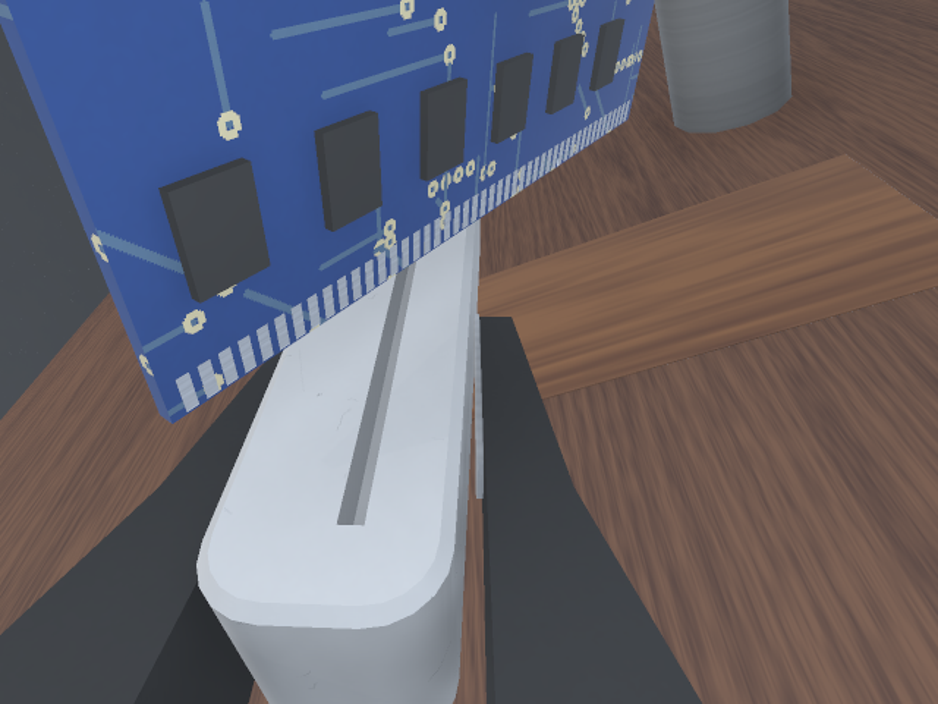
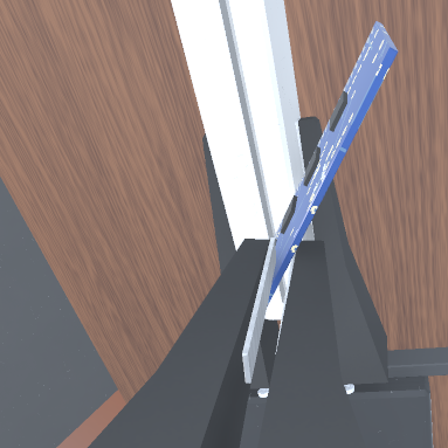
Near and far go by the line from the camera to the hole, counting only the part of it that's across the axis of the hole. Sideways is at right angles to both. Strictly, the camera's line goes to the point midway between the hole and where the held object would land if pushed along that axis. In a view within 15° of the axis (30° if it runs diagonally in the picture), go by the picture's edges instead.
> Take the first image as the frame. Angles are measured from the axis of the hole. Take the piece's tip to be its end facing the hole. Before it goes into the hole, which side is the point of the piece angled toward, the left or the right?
It's angled toward the left.
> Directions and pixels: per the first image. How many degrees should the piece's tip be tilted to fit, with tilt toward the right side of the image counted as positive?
3°
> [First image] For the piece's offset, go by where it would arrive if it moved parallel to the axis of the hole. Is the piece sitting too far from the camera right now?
No
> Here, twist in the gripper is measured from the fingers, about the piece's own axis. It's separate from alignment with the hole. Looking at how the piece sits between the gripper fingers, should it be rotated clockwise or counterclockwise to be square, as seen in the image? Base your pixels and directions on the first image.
Counterclockwise
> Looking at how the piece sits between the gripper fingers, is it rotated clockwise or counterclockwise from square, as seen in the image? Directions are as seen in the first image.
Clockwise
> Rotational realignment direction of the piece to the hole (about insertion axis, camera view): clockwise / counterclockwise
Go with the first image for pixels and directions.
counterclockwise
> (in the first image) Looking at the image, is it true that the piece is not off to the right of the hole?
No
